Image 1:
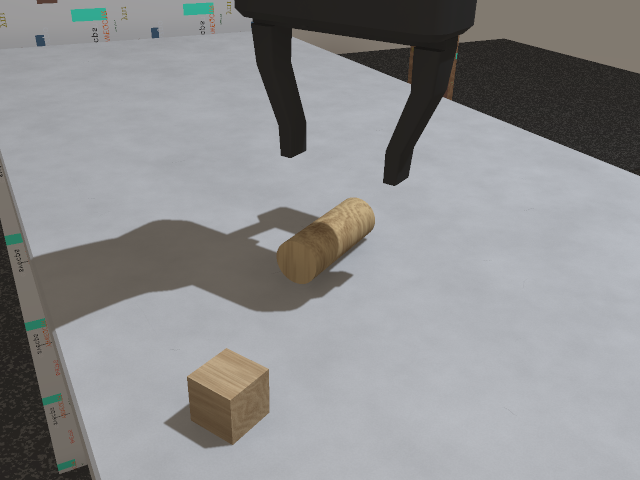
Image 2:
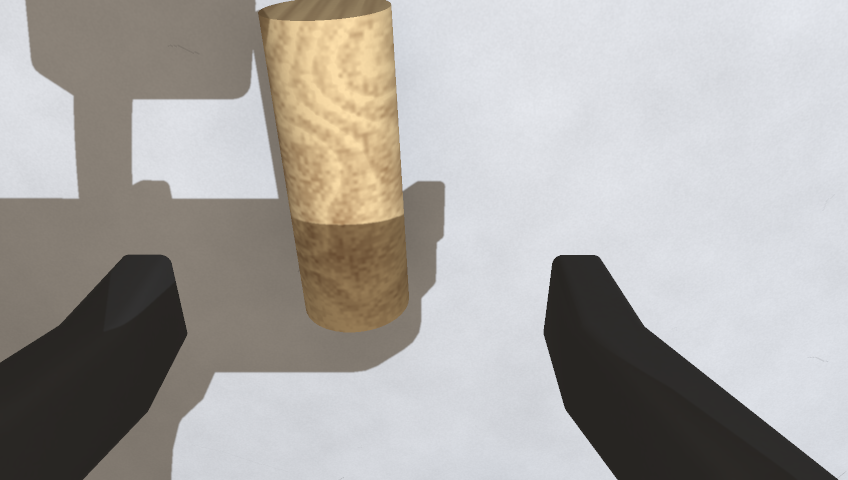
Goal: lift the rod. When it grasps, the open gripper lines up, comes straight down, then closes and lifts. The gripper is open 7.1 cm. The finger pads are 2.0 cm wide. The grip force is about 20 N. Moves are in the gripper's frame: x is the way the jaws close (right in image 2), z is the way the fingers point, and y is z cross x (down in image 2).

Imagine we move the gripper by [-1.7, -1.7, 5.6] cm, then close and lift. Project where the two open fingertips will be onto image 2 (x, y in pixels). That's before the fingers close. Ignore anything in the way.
[170, 116] and [447, 117]

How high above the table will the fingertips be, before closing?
1.7 cm

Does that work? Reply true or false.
true

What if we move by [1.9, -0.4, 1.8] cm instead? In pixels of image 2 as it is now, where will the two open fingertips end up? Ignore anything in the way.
[294, 234] and [624, 234]

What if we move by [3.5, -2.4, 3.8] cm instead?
[369, 112] and [680, 113]

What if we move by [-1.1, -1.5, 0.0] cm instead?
[105, 231] and [497, 231]
